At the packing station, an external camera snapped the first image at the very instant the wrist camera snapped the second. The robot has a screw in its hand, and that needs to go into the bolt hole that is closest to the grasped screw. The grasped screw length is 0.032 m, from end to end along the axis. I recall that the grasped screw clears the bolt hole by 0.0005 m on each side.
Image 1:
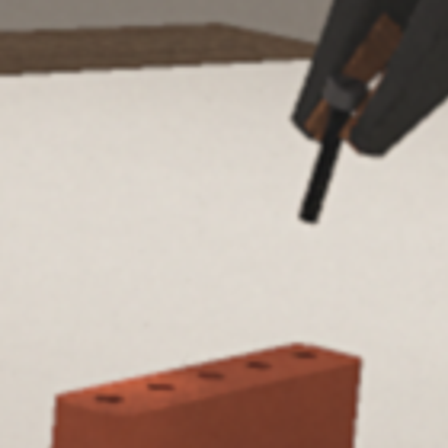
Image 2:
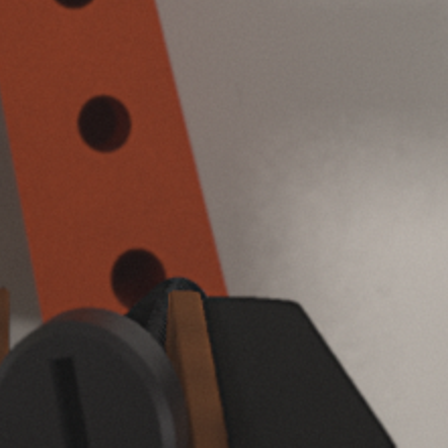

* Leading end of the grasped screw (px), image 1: (307, 219)
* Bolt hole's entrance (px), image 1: (304, 355)
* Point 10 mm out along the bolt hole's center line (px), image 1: (308, 309)
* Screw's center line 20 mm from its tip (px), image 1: (333, 136)
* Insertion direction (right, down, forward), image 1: [-0.11, 0.99, 0.11]
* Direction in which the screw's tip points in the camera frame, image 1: [-0.32, 0.90, 0.30]
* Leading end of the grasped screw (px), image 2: (181, 311)
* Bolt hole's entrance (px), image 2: (138, 280)
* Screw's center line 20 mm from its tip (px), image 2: (128, 374)
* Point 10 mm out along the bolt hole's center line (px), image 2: (149, 297)
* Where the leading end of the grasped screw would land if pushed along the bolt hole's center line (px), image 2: (140, 255)
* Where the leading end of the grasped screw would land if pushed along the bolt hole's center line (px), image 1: (295, 356)

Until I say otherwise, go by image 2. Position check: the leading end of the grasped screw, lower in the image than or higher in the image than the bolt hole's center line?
Higher

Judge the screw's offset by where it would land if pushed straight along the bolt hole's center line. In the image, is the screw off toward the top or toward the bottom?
Top

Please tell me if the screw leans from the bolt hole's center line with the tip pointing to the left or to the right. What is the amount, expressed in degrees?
Right, 17°

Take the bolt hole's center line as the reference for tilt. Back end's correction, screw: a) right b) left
a

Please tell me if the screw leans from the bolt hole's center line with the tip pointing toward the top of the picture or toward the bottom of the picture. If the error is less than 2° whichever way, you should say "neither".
neither
